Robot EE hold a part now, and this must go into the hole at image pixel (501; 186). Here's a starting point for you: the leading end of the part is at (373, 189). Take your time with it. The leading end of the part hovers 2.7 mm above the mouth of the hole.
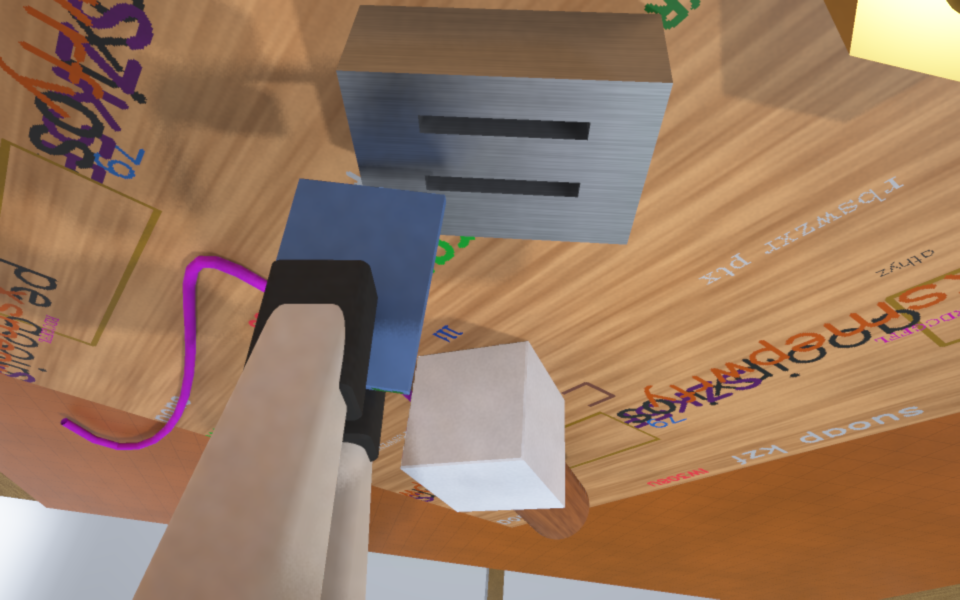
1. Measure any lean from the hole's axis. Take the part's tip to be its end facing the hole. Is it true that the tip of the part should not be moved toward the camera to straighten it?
Yes
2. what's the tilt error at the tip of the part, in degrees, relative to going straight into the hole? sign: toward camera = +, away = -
+16°
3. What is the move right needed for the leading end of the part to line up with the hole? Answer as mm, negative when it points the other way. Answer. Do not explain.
+20.5
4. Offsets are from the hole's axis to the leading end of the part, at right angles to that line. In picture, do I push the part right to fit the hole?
Yes
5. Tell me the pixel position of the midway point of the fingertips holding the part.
(337, 309)
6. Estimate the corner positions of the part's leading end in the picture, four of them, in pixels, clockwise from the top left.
(299, 177), (445, 194), (446, 200), (303, 184)
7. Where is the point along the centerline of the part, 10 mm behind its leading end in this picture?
(359, 244)
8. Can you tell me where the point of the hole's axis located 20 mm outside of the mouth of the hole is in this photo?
(493, 284)
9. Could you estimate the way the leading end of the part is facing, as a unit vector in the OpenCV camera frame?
[0.15, -0.93, 0.33]
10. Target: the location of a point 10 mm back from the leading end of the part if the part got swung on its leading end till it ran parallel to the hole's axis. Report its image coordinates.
(361, 235)
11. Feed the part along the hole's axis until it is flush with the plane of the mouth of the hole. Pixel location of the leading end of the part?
(375, 177)
